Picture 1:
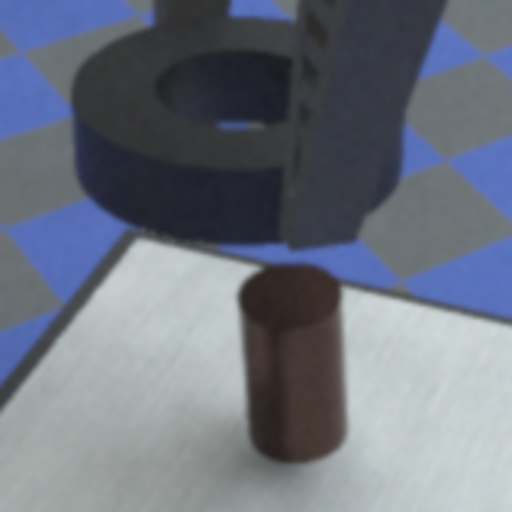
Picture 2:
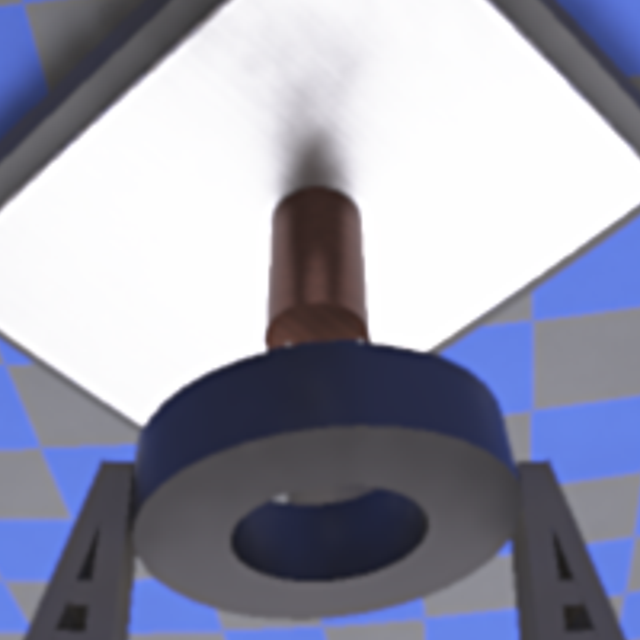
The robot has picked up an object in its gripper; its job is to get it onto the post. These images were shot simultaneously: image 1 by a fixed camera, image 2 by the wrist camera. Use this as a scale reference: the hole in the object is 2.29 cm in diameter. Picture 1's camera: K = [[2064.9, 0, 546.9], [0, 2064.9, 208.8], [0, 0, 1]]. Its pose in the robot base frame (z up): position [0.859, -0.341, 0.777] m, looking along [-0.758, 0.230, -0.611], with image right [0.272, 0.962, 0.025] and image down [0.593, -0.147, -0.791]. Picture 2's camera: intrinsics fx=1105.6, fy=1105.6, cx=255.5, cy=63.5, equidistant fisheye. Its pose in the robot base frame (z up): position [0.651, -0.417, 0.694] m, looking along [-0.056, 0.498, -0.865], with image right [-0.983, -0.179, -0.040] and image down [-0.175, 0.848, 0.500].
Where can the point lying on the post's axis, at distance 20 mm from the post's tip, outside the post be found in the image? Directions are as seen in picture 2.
(317, 449)
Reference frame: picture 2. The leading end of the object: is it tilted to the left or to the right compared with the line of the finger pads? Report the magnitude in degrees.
Left, 5°
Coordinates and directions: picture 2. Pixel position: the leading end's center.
(321, 455)
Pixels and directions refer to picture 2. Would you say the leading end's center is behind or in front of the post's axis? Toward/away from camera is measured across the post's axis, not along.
In front
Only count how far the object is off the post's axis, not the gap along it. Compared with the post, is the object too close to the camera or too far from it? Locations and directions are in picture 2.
Too close
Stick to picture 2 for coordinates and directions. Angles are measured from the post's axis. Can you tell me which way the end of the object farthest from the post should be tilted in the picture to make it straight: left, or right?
Left
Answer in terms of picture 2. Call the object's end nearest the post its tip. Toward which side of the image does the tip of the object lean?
Left
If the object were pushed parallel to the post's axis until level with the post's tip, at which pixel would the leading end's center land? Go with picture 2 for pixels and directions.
(320, 312)
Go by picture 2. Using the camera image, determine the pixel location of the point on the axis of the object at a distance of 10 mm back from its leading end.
(328, 525)
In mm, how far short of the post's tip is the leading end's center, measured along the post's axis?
25.7 mm
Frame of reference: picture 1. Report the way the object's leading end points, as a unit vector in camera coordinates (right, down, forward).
[-0.08, 0.86, 0.51]
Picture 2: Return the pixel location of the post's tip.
(317, 342)
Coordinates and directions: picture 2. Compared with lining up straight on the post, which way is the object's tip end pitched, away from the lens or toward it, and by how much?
Toward the lens, 6°
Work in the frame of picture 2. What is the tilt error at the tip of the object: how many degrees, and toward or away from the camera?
6° toward the camera
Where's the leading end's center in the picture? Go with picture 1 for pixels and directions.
(240, 162)
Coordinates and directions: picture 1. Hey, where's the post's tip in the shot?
(289, 295)
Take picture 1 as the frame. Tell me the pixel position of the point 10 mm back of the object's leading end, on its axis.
(240, 98)
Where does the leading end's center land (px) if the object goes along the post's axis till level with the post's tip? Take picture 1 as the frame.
(252, 304)
